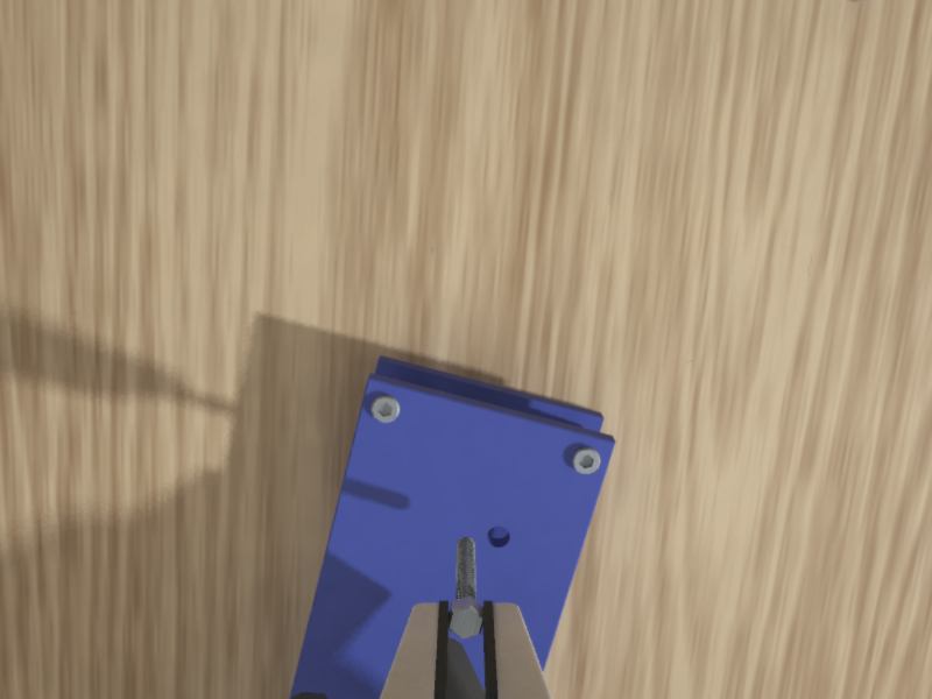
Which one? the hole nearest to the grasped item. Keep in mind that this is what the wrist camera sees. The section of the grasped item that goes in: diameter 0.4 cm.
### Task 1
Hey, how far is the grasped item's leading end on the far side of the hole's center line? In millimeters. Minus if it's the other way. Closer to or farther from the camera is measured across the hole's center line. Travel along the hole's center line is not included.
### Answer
-3

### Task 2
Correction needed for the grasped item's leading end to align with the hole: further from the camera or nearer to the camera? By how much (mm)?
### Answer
Further, 3 mm

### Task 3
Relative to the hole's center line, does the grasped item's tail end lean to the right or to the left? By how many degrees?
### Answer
Right, 1°

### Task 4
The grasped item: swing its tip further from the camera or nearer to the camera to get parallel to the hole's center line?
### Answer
Further

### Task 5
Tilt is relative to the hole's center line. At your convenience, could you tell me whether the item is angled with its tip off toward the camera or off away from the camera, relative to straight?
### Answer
Toward

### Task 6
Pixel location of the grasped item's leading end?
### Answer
[466, 544]

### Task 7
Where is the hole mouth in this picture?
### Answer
[498, 536]

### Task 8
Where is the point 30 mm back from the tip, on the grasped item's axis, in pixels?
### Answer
[466, 622]

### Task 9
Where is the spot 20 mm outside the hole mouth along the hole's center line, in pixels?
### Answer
[500, 577]

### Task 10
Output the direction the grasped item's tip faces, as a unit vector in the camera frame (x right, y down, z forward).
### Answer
[0.00, -0.25, 0.97]

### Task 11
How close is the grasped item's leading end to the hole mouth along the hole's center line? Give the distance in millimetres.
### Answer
11 mm

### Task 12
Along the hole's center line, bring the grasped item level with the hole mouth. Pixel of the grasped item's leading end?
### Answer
[466, 523]

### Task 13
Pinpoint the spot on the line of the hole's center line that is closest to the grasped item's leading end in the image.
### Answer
[499, 559]

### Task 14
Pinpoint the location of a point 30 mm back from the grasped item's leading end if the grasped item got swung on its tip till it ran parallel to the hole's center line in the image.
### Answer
[462, 616]
